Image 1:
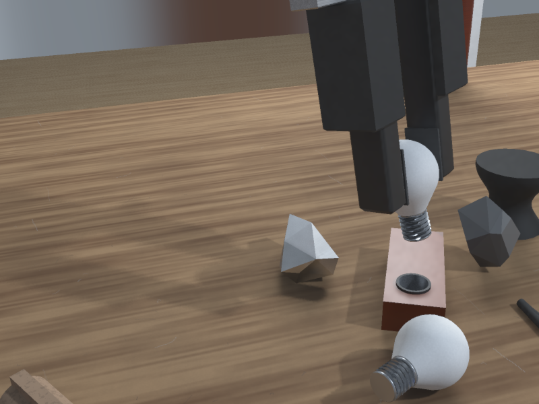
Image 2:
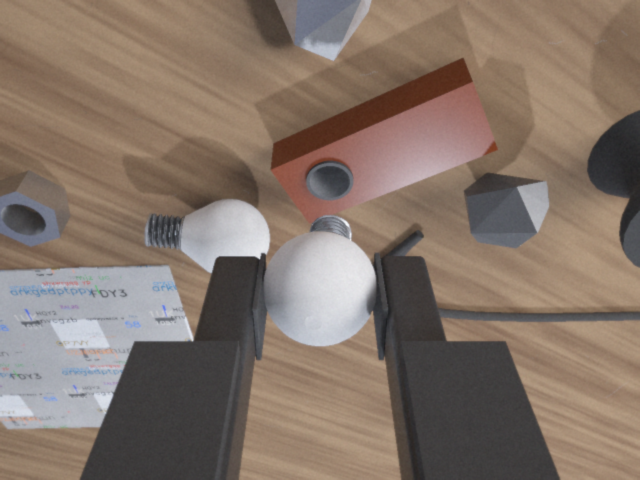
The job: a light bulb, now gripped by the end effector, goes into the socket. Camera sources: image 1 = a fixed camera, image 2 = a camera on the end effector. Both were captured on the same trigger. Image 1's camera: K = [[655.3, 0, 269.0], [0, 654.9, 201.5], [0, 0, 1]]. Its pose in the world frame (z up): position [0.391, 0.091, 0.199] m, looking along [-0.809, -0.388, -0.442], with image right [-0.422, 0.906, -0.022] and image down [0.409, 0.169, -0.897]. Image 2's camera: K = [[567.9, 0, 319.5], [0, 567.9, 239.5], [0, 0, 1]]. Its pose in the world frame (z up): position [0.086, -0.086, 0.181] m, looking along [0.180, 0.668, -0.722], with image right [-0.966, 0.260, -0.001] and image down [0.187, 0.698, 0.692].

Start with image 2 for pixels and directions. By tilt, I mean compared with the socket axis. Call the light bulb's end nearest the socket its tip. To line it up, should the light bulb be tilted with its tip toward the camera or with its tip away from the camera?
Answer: Tilt it 14° with its tip toward the camera.
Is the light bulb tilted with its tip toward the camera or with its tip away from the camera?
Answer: It's tilted 14° with its tip away from the camera.
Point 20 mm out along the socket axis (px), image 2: [330, 219]
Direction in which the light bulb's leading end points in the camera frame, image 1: [0.28, 0.89, 0.36]
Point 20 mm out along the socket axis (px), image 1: [416, 247]
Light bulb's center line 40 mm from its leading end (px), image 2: [316, 304]
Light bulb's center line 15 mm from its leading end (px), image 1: [411, 207]
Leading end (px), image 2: [330, 232]
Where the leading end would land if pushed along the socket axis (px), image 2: [329, 182]
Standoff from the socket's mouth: 26.7 mm
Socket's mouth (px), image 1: [413, 282]
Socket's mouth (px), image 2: [329, 182]
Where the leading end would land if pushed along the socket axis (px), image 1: [413, 282]
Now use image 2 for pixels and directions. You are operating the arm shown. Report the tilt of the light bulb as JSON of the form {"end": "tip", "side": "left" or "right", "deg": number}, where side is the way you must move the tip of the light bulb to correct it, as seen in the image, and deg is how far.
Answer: {"end": "tip", "side": "left", "deg": 6}
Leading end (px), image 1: [417, 235]
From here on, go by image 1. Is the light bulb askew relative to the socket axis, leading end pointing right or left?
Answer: Right
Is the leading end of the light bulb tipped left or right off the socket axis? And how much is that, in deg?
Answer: Right, 15°
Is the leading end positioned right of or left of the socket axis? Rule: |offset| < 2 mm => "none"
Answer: none
